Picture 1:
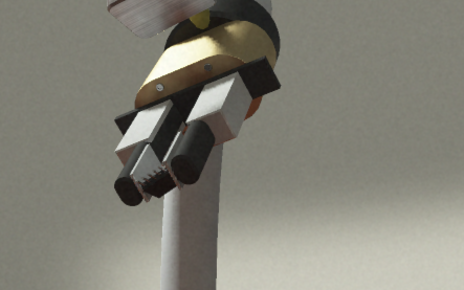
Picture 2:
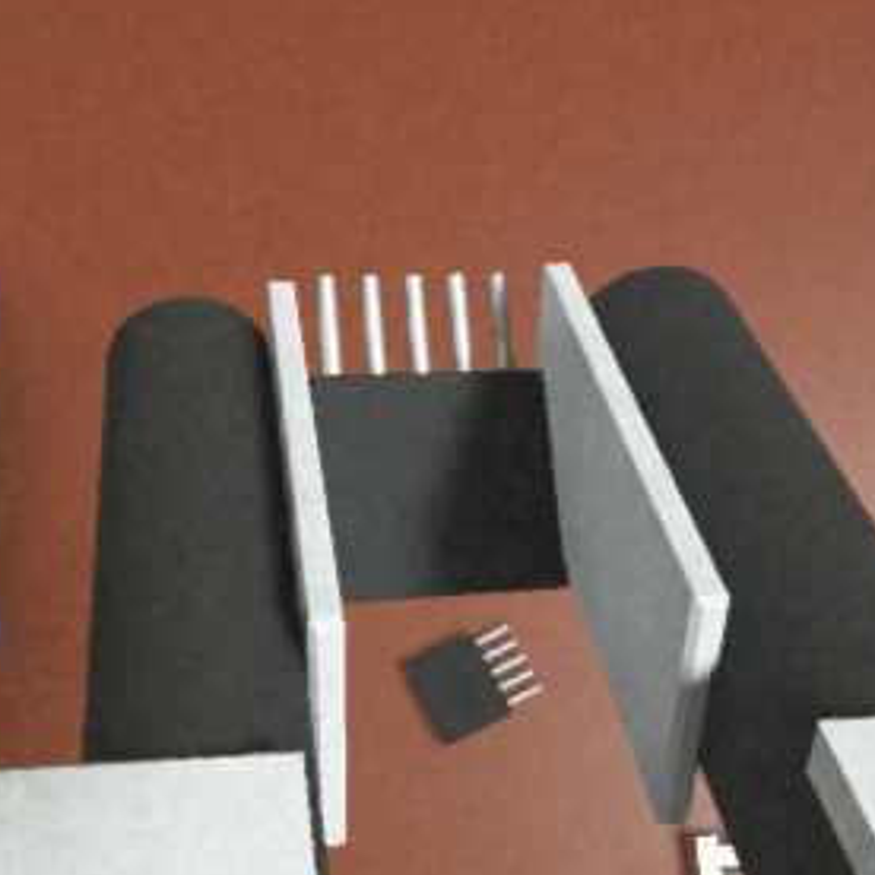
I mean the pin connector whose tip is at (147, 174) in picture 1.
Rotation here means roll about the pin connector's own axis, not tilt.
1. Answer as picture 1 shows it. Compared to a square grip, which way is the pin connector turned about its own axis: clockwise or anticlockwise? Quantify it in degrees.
14° anticlockwise

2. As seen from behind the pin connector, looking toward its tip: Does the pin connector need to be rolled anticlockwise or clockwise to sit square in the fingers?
Anticlockwise

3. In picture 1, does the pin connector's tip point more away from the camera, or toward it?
Toward
